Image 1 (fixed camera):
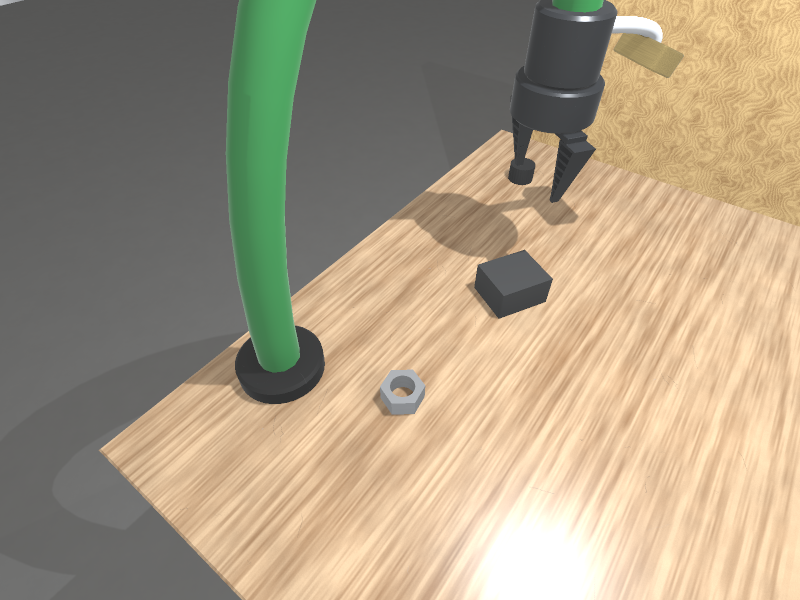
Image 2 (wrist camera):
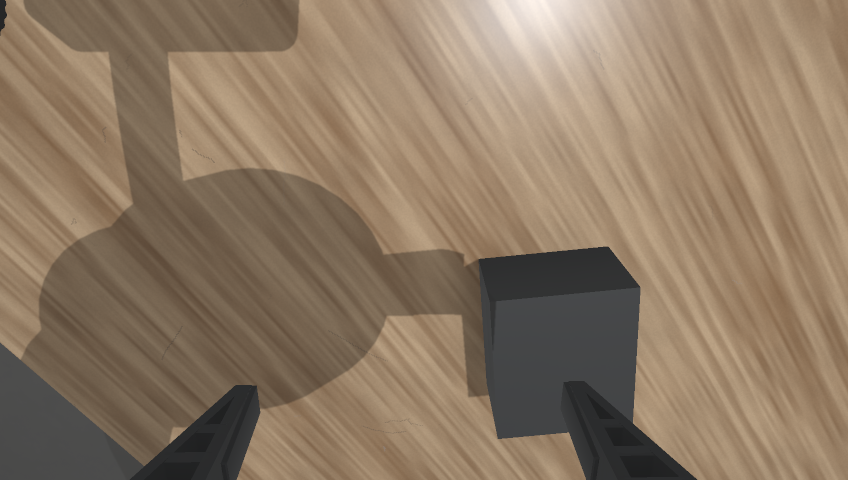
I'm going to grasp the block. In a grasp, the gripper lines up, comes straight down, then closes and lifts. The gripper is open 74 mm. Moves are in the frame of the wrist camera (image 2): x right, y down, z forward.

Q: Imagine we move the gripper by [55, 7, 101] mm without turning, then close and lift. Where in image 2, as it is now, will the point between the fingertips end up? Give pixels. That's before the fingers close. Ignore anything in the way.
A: [547, 349]

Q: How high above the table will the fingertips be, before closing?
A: 23 mm

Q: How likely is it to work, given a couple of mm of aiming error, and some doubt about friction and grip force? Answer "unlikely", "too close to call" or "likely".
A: likely

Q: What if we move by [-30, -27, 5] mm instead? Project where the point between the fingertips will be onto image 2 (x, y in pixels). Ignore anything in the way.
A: [293, 283]
